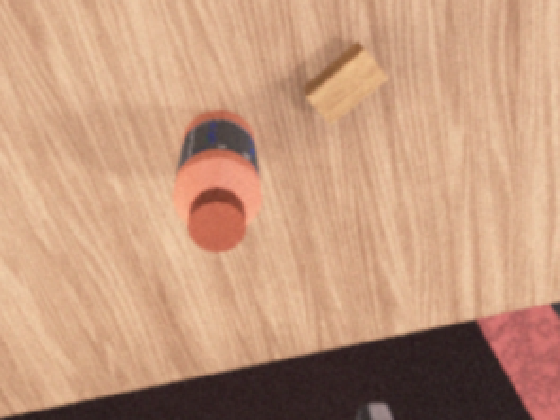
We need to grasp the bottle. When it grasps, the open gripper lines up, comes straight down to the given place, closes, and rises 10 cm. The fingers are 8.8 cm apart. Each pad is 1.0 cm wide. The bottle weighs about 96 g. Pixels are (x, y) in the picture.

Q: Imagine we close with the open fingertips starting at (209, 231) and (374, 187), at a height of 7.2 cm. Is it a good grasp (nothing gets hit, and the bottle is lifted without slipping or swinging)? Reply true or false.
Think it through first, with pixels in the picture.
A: Way in: a finger hits the bottle at (206, 231).
Answer: false
